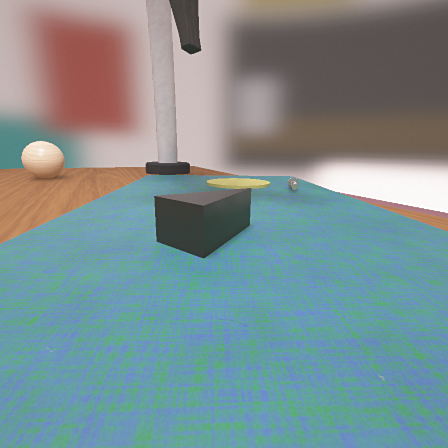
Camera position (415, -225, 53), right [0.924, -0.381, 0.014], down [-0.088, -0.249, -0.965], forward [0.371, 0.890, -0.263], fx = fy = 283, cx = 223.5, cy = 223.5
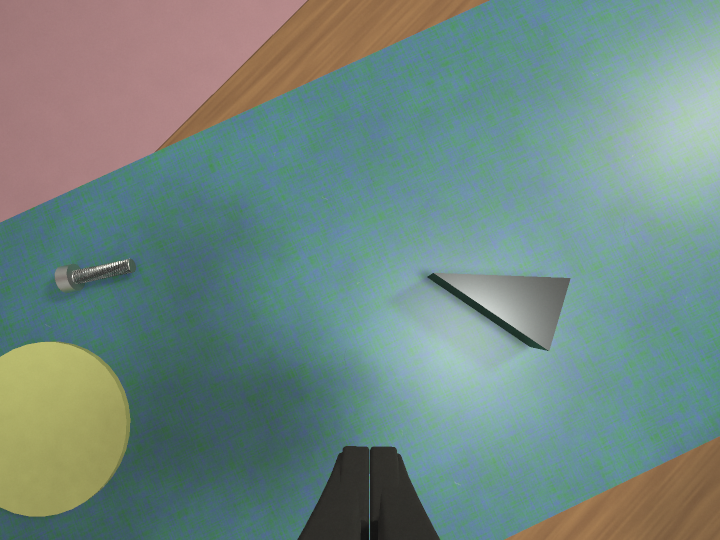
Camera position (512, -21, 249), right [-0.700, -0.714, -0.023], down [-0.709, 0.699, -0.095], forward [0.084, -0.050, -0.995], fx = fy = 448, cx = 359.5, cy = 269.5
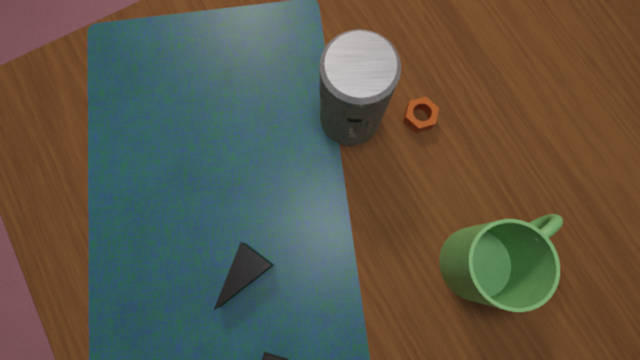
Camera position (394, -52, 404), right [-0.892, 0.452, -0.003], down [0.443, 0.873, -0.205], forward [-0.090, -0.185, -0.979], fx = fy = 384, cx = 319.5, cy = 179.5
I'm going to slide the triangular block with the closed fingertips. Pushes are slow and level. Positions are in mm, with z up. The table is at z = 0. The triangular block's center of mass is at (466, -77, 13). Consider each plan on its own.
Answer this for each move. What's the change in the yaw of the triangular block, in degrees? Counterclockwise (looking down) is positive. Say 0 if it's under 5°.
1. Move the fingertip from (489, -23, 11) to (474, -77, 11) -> -28
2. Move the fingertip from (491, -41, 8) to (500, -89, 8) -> -51
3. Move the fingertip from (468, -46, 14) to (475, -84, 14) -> -36
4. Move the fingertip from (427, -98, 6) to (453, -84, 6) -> 0
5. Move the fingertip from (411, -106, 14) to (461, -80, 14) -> 0
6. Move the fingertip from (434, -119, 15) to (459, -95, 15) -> 14
